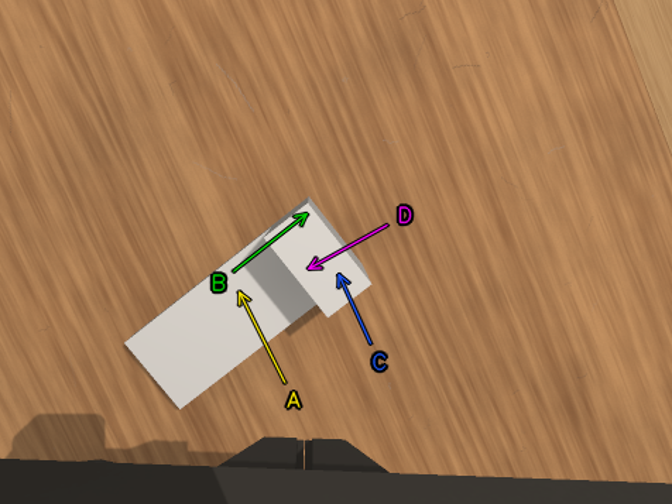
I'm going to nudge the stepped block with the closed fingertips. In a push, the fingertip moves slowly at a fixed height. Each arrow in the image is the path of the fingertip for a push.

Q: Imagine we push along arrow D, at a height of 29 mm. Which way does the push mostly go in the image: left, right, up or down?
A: left

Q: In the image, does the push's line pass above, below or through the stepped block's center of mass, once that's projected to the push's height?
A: Through it

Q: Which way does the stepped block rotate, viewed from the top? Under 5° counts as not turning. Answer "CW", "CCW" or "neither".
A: neither
